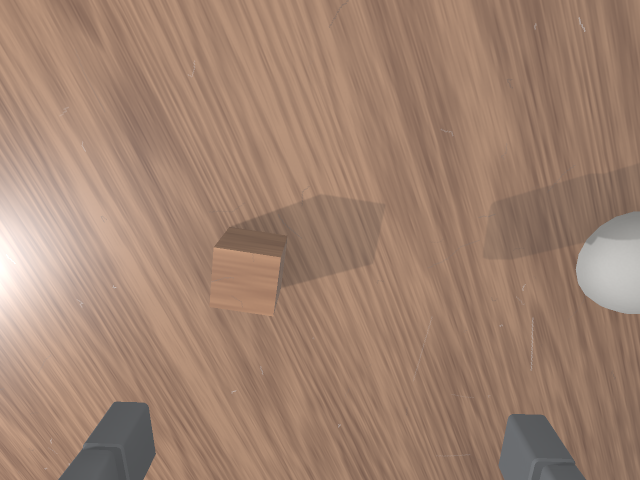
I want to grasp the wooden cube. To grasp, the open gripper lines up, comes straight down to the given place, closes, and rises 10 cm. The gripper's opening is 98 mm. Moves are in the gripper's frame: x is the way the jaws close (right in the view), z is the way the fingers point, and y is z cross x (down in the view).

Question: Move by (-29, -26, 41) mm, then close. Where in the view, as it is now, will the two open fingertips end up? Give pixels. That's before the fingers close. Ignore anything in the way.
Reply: (111, 282) and (387, 288)

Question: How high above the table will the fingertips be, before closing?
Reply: 29 mm

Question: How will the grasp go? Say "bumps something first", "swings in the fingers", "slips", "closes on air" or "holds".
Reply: closes on air
